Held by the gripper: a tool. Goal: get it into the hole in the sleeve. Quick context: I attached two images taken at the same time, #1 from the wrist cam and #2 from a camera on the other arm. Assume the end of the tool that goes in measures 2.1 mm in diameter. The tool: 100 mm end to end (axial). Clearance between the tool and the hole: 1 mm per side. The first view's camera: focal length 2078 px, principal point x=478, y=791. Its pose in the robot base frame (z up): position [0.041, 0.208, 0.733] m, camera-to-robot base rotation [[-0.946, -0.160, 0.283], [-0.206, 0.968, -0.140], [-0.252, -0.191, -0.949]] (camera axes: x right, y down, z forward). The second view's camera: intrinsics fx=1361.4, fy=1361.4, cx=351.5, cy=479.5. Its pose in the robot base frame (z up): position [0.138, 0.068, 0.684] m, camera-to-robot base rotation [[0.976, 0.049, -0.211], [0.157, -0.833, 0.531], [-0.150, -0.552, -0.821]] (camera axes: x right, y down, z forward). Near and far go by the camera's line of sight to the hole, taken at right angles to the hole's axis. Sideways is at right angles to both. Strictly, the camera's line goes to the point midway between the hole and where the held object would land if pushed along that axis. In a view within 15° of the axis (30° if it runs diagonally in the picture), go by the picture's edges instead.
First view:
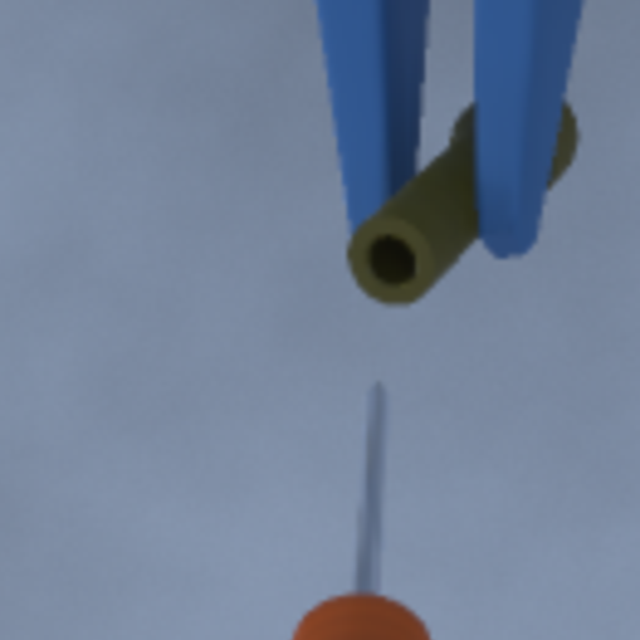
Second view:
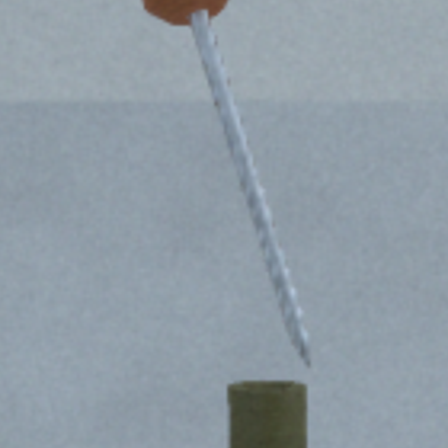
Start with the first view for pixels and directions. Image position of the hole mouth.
x=390, y=261
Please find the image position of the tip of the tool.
x=378, y=380
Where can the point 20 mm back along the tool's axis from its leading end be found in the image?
x=370, y=505
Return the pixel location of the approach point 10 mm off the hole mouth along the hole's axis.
x=344, y=305
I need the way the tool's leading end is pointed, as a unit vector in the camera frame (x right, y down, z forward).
[-0.01, -0.63, 0.77]
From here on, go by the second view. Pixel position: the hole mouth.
x=267, y=385
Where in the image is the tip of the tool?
x=308, y=366
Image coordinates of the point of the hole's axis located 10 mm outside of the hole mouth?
x=265, y=280
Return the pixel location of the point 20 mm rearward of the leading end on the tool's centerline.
x=249, y=180
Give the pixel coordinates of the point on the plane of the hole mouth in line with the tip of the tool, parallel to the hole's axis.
x=308, y=371
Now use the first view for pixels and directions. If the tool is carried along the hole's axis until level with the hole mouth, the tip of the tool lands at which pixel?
x=380, y=378
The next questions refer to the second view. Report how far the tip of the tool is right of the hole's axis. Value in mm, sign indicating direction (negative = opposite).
4
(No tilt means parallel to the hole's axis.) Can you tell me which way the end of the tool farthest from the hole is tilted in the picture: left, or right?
Left
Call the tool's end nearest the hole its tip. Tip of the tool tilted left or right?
Right
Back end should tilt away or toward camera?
toward
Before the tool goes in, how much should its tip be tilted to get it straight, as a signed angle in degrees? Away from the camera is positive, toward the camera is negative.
+10.2°
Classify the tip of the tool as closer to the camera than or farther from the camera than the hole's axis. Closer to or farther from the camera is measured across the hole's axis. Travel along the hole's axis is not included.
Farther
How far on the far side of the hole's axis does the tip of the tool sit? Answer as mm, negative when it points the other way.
10
